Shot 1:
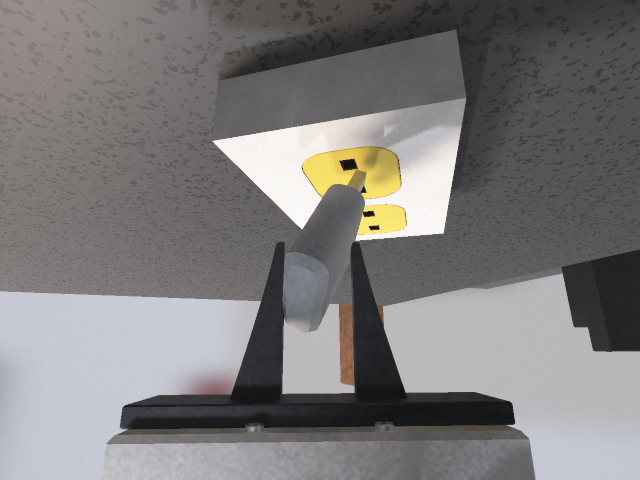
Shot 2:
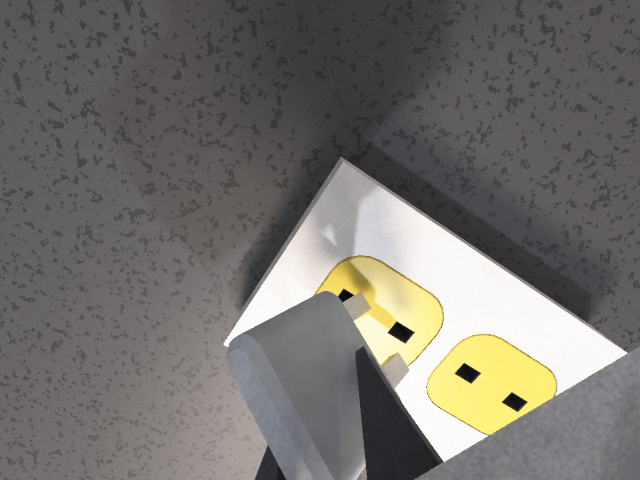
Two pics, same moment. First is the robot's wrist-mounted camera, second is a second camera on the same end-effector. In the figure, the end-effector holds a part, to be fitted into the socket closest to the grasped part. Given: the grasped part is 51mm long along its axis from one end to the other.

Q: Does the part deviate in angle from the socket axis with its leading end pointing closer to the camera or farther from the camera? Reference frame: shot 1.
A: Farther
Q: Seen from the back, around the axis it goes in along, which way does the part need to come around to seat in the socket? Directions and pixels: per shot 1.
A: Counterclockwise
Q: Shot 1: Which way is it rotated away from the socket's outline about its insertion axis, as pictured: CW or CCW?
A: CW
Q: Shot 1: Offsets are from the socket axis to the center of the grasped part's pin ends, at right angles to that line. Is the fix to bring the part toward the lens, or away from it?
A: Toward the lens, 1.1 mm.
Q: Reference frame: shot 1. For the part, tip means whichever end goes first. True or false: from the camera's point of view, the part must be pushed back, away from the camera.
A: False
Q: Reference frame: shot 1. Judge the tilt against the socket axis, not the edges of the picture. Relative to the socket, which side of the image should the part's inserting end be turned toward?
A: Left
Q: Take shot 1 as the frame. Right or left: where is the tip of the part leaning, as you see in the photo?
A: right
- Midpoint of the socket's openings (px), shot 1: [354, 178]
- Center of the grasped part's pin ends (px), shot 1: [355, 199]
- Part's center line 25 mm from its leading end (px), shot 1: [331, 243]
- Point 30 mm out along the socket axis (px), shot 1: [357, 252]
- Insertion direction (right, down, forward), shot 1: [-0.01, -0.96, 0.29]
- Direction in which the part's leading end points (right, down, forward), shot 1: [0.39, -0.67, 0.63]
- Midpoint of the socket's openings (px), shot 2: [375, 316]
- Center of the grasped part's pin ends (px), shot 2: [381, 331]
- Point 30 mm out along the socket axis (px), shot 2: [388, 372]
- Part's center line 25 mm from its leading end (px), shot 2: [338, 368]
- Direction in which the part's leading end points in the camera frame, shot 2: [0.58, -0.19, 0.79]
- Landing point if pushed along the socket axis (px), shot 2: [377, 318]
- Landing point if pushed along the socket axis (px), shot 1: [354, 179]
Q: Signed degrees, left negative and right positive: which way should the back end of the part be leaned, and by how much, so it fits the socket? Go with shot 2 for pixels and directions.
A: +32°
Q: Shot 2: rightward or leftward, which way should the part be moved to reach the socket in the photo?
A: leftward
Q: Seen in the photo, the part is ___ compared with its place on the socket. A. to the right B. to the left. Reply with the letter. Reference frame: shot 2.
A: A
